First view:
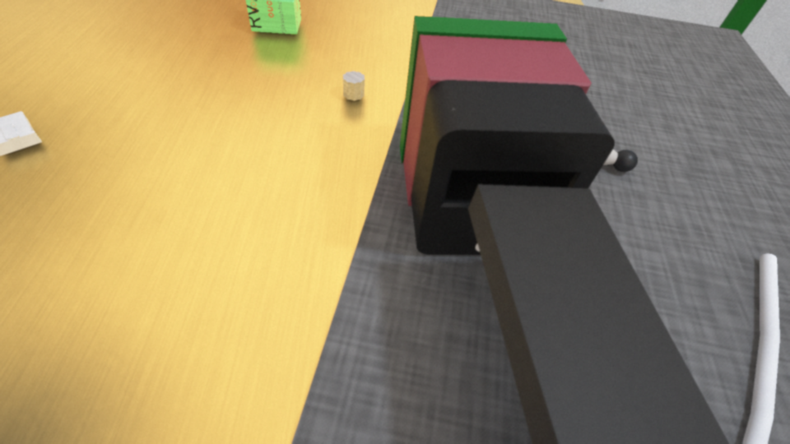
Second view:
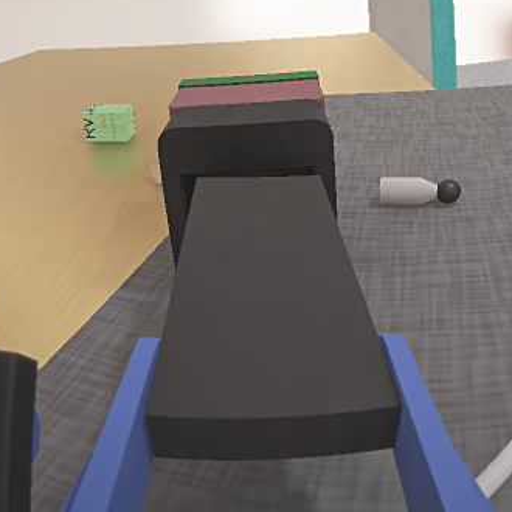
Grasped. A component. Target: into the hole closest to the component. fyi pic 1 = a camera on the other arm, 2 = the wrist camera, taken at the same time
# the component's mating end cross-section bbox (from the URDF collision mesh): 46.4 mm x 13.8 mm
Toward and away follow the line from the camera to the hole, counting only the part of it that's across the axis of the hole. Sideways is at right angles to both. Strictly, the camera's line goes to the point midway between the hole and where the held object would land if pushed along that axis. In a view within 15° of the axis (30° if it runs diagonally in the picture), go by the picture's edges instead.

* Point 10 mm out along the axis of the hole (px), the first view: [514, 207]
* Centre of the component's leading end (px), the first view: [528, 198]
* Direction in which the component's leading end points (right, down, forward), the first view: [-0.09, -0.77, 0.63]
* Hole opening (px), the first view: [508, 190]
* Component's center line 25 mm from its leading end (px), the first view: [549, 249]
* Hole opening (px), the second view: [249, 195]
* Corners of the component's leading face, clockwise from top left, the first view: [478, 184], [589, 188], [573, 211], [468, 208]
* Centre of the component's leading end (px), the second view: [258, 193]
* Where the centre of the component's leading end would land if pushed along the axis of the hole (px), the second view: [259, 184]

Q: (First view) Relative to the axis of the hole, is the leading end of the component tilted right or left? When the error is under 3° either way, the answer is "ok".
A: ok

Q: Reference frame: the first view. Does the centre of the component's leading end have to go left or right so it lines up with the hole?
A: Left

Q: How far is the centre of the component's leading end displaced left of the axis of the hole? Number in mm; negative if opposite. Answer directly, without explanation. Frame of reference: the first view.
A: -6

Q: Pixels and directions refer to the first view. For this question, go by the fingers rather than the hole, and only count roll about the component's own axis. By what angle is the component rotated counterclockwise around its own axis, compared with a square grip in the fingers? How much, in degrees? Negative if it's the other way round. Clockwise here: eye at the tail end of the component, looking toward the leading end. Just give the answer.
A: 0
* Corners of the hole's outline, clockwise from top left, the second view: [181, 176], [313, 168], [316, 212], [187, 219]

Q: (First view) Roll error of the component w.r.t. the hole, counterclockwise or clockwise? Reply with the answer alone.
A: Clockwise
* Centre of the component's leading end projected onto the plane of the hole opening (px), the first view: [522, 182]
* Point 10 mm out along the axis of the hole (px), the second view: [248, 206]

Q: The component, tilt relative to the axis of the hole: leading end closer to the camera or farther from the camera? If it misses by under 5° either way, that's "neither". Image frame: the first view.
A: neither

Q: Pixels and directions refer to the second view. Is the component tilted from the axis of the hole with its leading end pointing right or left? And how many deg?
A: 2° left
